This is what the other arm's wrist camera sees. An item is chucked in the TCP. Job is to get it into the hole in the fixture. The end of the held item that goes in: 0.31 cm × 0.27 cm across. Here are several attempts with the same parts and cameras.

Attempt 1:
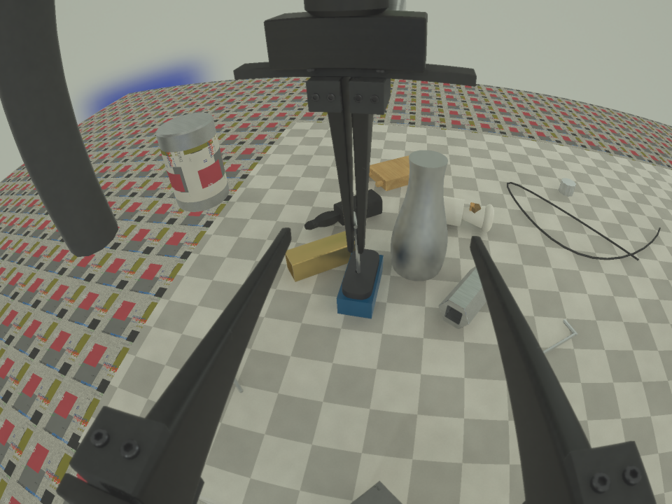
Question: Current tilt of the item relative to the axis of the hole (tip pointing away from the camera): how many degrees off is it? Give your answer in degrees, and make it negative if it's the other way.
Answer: 0

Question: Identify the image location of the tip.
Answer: (358, 272)

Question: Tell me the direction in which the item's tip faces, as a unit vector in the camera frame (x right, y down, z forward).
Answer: [0.09, 0.76, 0.65]

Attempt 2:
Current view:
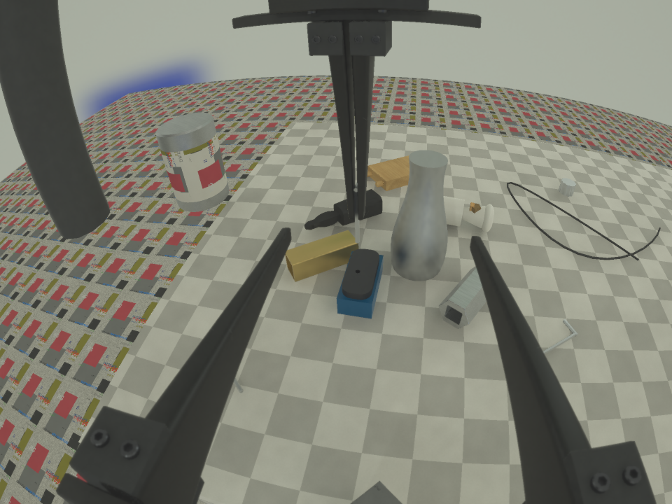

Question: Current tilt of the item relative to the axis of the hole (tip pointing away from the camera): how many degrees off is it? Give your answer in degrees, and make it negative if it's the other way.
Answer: 0

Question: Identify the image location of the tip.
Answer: (357, 242)

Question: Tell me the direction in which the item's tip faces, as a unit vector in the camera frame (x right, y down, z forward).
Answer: [0.05, 0.75, 0.66]

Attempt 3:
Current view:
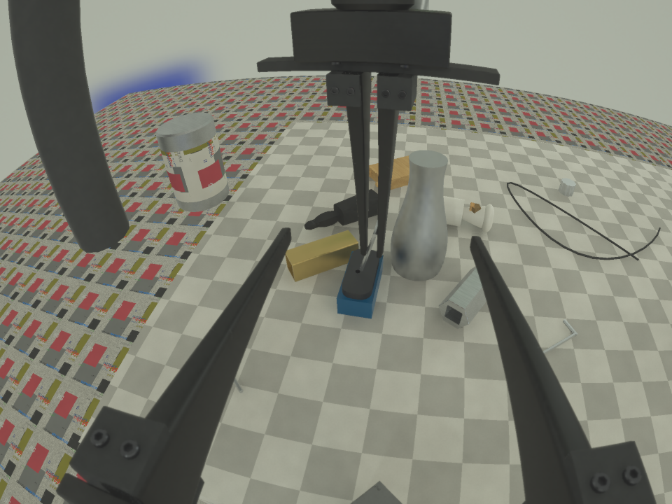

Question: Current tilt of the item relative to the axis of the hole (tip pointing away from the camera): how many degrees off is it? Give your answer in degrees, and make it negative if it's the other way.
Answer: 13

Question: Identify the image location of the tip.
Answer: (361, 269)

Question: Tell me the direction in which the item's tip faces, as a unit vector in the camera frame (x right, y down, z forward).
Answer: [-0.16, 0.58, 0.80]

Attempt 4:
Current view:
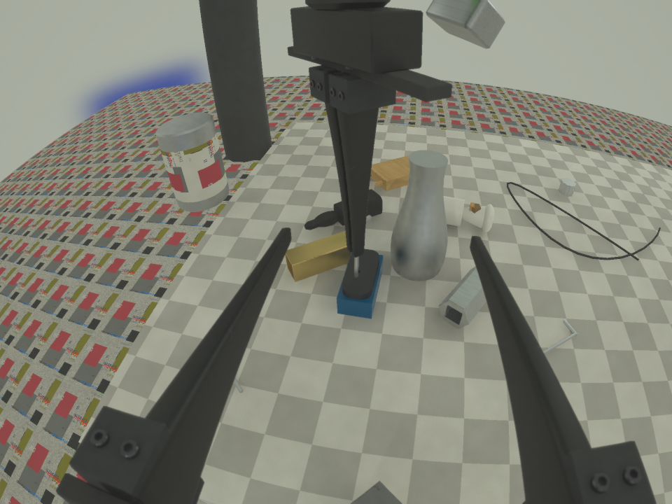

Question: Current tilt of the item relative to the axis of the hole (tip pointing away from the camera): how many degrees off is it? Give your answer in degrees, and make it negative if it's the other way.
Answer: -3

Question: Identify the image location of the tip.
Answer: (356, 276)

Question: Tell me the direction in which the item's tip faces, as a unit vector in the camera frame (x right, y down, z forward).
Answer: [0.02, 0.79, 0.61]

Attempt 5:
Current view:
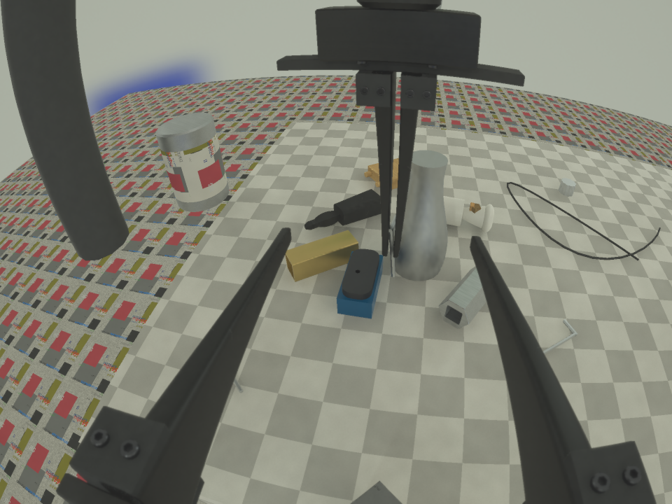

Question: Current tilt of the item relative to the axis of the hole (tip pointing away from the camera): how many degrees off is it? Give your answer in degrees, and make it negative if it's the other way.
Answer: 1

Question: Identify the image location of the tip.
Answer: (393, 276)

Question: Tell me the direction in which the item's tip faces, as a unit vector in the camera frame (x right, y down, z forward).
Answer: [0.14, 0.74, 0.65]

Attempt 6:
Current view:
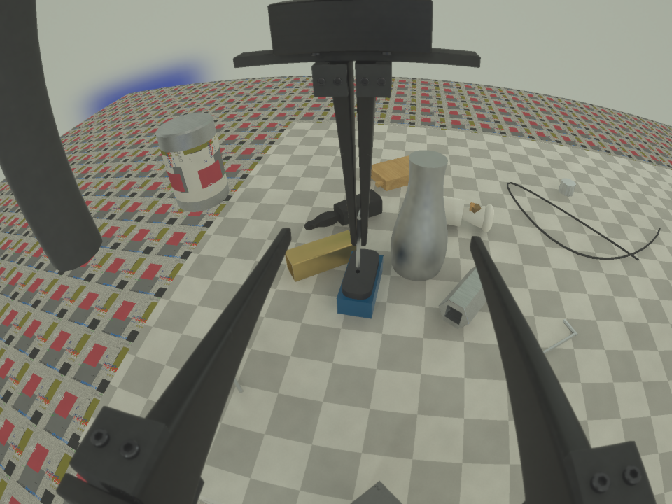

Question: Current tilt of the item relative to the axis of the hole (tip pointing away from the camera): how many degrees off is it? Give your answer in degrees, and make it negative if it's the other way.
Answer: -3

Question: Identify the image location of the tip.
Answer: (358, 266)

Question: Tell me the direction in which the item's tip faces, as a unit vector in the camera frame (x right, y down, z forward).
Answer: [0.01, 0.78, 0.62]

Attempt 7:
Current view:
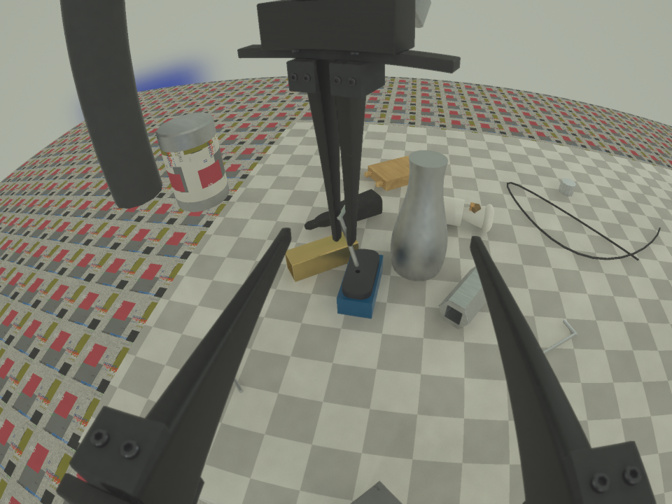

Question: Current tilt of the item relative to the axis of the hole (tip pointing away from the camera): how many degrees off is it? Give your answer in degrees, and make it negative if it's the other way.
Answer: -4

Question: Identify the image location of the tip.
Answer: (357, 265)

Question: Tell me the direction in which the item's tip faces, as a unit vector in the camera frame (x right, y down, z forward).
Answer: [0.29, 0.76, 0.58]

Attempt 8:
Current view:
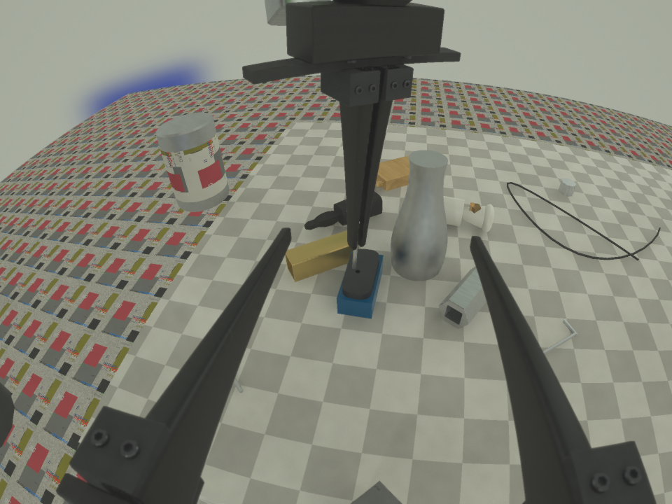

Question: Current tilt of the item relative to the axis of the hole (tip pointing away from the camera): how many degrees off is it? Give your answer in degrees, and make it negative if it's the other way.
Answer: 1

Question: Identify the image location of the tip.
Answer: (354, 267)

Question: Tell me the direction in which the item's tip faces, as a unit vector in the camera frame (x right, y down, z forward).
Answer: [-0.01, 0.74, 0.68]
